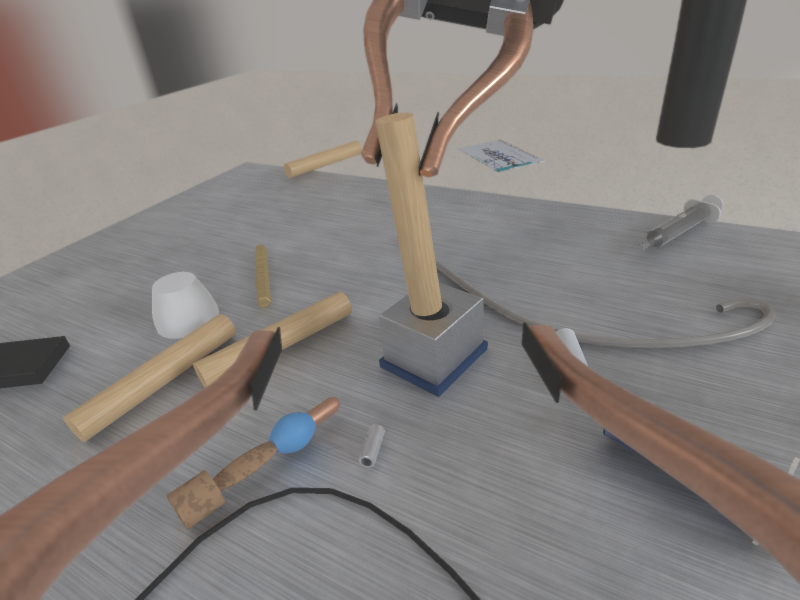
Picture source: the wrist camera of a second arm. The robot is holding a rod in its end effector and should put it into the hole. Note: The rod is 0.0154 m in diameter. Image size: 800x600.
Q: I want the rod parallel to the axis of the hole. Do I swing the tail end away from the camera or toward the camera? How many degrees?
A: Toward, 2°
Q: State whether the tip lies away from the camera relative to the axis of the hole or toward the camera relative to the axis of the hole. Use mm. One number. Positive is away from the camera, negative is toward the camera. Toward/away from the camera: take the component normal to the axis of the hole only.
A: -0.5
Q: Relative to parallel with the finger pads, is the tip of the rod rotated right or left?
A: Right
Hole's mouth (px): (431, 307)
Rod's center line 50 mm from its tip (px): (410, 213)
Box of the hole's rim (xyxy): [412, 297, 449, 318]
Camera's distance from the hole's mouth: 25.2 cm
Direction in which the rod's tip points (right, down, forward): [0.17, 0.84, 0.52]
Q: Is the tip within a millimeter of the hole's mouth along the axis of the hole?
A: Yes
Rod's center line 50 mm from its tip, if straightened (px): (421, 214)
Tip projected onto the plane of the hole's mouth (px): (426, 308)
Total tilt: 6°
